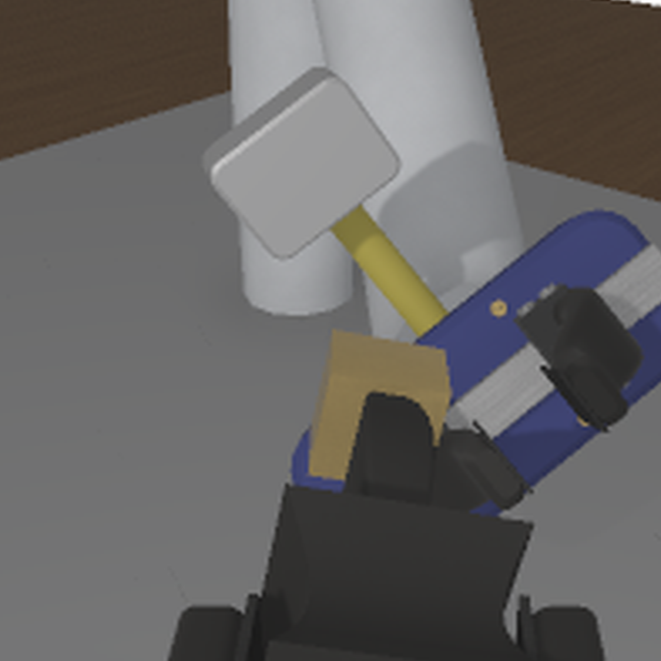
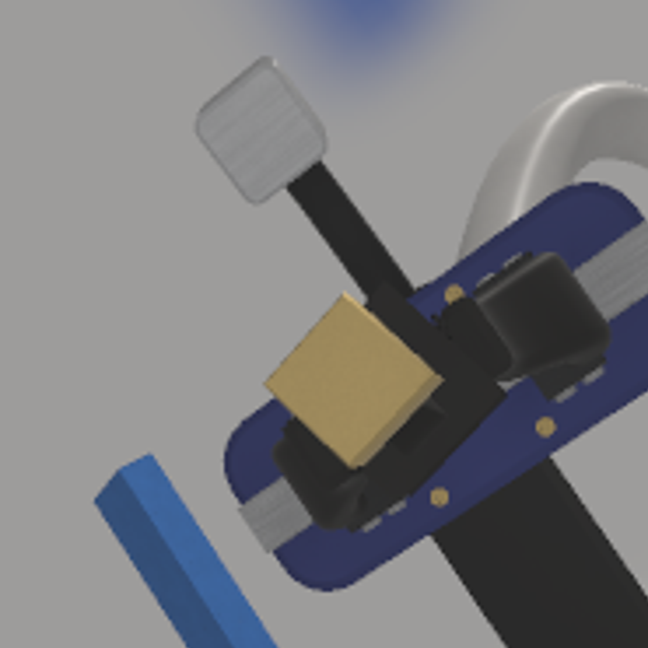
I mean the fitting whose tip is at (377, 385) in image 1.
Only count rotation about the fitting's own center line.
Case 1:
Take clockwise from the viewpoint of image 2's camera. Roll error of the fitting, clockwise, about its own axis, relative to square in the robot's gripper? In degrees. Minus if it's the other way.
-12.6

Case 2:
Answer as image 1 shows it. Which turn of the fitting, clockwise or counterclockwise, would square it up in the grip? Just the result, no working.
counterclockwise

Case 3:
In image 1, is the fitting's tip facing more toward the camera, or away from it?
away

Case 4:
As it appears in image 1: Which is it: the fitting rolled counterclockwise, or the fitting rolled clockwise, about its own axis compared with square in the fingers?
clockwise

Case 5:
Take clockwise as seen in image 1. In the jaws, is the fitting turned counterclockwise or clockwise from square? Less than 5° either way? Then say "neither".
clockwise
